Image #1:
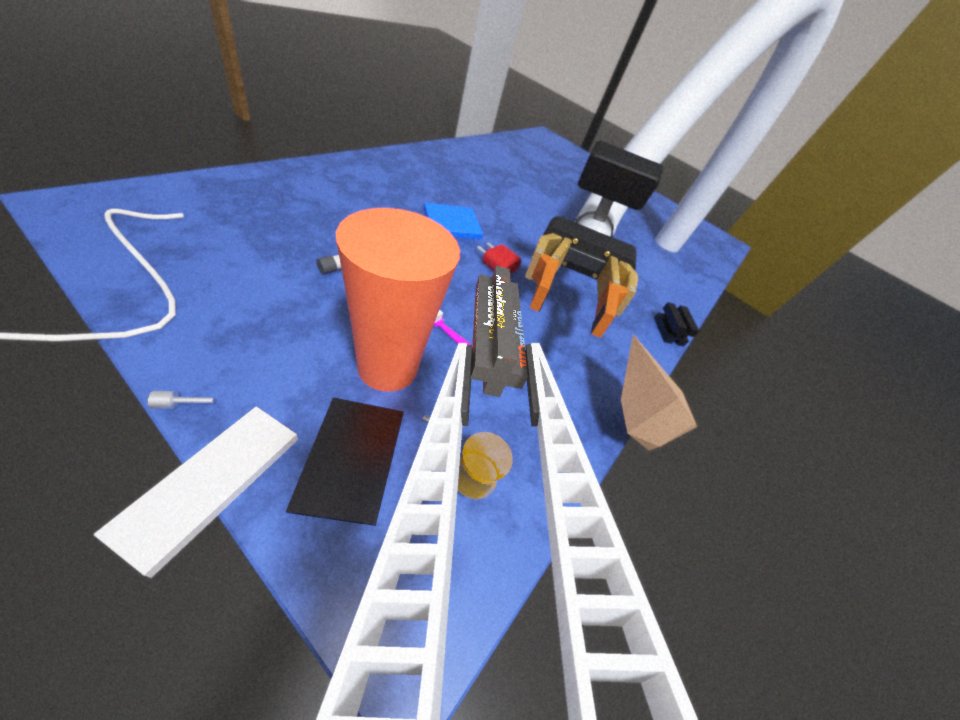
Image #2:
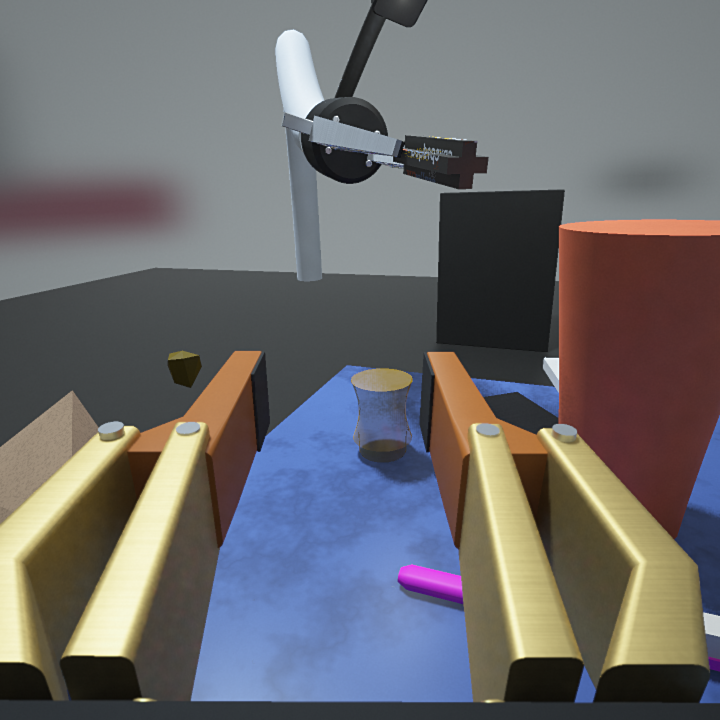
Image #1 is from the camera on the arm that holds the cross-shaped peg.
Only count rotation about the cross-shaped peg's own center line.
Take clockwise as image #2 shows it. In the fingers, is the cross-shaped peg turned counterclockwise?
yes
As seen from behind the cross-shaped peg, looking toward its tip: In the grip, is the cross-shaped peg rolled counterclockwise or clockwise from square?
clockwise
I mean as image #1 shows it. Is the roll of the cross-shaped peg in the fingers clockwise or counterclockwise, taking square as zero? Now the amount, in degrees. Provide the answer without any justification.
clockwise, 16 degrees
